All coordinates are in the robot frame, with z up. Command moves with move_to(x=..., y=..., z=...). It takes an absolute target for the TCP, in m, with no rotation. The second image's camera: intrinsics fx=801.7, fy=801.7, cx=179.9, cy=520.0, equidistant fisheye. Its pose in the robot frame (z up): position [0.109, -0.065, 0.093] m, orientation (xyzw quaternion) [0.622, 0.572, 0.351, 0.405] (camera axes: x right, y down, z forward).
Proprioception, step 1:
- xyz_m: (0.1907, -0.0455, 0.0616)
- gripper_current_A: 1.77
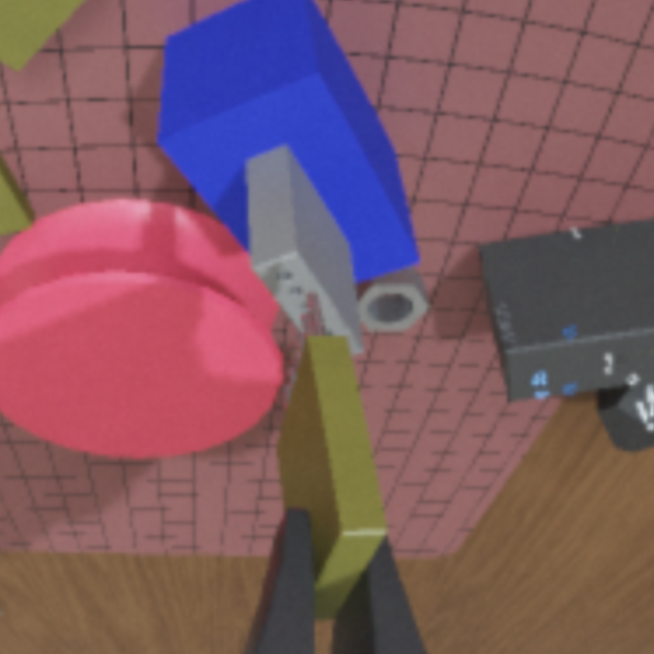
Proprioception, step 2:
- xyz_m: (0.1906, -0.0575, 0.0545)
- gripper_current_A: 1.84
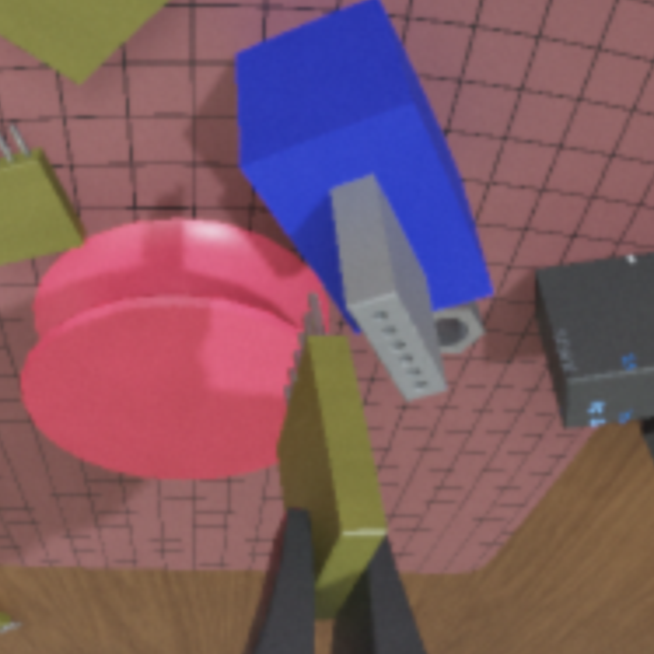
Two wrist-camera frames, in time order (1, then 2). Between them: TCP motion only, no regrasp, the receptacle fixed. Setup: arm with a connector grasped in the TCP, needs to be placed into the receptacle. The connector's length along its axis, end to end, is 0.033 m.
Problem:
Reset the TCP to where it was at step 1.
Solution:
move_to(x=0.1907, y=-0.0455, z=0.0616)
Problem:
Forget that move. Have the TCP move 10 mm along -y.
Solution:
move_to(x=0.1906, y=-0.0675, z=0.0545)
